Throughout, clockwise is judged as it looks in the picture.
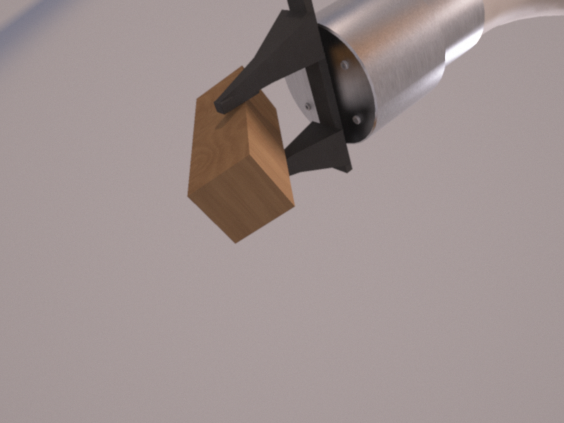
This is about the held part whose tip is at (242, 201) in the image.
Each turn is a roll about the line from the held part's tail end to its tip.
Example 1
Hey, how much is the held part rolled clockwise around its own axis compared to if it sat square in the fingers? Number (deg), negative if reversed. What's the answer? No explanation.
-19
